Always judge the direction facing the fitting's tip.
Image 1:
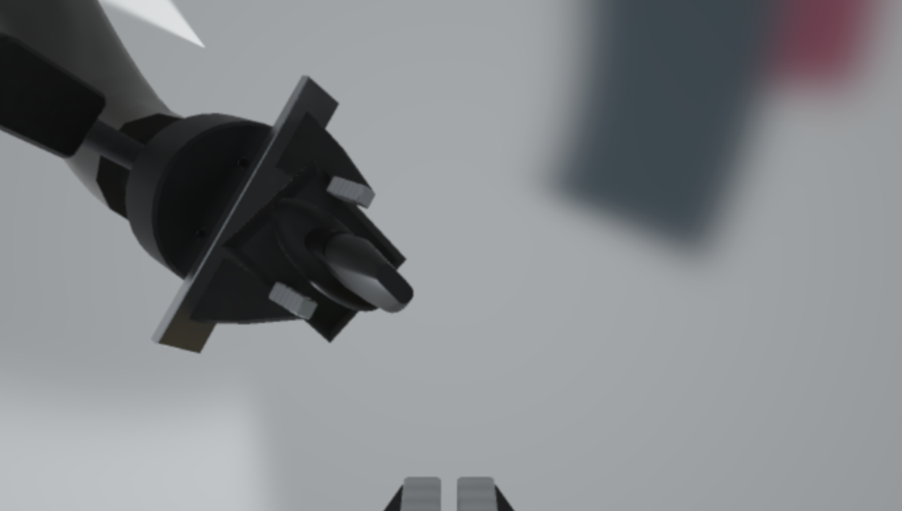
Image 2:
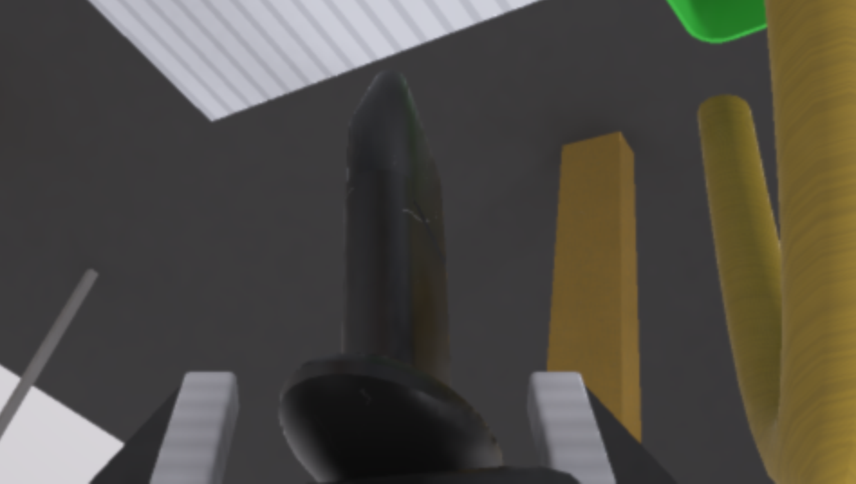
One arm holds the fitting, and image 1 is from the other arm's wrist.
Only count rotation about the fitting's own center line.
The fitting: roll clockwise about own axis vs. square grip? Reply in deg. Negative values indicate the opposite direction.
17

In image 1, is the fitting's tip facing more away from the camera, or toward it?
Toward

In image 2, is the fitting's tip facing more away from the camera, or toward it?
Away
